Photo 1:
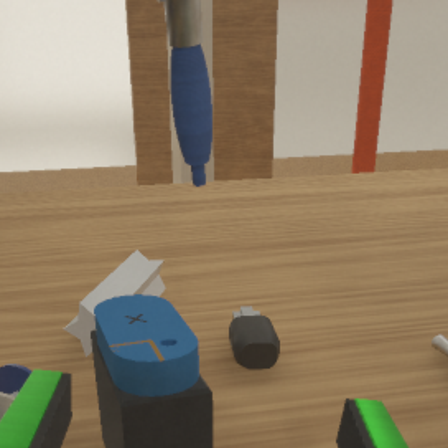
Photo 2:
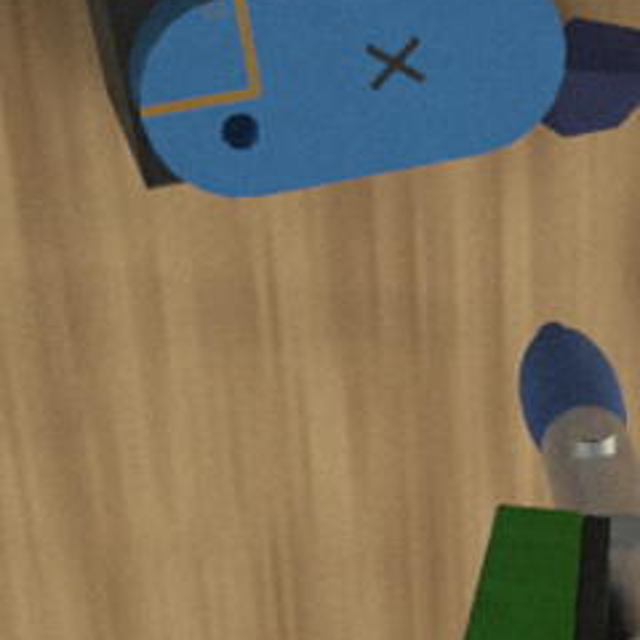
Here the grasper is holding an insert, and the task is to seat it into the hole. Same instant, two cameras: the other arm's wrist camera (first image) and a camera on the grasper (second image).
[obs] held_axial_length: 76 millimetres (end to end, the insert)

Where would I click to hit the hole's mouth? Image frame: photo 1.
(168, 342)

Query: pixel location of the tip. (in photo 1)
(199, 183)

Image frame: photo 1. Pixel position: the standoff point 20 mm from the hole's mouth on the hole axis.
(164, 262)

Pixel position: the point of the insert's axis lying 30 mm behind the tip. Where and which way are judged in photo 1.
(187, 55)

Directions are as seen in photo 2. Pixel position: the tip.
(552, 337)

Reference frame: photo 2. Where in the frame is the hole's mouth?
(240, 132)

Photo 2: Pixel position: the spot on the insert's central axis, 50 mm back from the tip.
(608, 525)

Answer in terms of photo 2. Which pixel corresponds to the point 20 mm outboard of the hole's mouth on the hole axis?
(276, 193)

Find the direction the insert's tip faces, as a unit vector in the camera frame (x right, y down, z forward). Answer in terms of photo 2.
[-0.13, -0.43, 0.89]

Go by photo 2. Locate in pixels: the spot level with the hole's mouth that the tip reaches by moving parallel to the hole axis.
(468, 228)

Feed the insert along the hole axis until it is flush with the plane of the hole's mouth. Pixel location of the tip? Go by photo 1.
(202, 302)

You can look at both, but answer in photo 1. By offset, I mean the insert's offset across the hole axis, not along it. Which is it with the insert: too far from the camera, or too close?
Too far from the camera, 27.1 mm.

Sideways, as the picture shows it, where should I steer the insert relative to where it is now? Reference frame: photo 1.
Further left

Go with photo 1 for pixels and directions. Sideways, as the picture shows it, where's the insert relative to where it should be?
Too far right

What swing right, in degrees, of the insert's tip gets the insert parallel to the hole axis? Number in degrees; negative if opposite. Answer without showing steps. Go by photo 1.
-4

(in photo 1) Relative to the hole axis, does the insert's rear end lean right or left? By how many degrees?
left, 4°

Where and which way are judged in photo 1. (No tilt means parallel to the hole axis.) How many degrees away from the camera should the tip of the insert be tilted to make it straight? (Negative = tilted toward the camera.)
-13°

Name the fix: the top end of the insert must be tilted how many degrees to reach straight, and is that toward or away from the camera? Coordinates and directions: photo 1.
13 degrees away from the camera

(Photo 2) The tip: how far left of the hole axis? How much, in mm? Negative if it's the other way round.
-24.8

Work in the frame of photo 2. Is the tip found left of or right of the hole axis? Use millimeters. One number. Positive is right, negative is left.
24.8

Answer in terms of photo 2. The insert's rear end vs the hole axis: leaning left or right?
left
